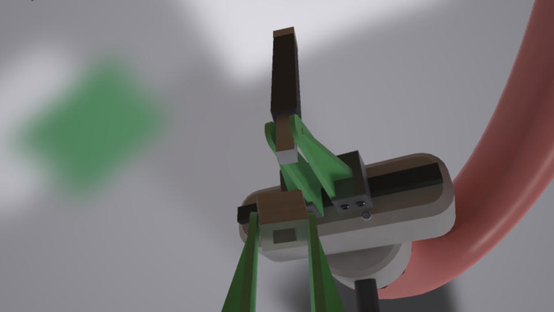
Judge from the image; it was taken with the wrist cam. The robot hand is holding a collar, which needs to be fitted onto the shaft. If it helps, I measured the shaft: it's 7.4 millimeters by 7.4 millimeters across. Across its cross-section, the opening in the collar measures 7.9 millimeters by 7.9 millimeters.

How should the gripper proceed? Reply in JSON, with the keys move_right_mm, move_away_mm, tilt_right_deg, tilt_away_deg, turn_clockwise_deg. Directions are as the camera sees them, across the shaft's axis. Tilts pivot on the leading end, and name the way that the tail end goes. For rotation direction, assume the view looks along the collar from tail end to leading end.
{"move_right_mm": 2.8, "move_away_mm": -2.7, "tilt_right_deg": -9, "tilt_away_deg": 1, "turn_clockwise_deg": -12}
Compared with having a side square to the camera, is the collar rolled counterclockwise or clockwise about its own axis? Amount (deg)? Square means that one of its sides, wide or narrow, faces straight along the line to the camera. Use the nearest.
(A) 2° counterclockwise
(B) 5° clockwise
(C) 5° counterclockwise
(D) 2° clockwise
B
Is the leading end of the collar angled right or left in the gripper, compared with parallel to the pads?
left
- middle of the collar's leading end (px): (279, 205)
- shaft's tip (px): (286, 157)
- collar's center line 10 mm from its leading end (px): (283, 229)
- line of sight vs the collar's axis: 52°
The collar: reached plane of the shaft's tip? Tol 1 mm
no
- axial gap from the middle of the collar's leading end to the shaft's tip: 22 mm
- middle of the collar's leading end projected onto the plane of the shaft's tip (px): (279, 161)
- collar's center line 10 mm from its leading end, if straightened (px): (279, 230)
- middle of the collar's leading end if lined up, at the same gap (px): (287, 201)
